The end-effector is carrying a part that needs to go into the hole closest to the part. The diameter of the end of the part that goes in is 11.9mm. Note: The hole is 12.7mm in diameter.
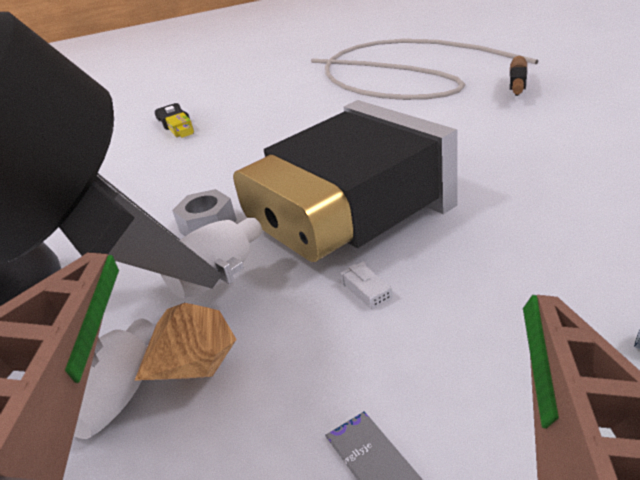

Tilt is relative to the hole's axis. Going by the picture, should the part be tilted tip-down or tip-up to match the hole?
tip-down
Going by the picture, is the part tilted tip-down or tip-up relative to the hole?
tip-up
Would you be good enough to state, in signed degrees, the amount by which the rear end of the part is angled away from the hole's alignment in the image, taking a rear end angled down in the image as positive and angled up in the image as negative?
+4°
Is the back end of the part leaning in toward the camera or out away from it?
toward
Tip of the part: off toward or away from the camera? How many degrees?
Away, 6°
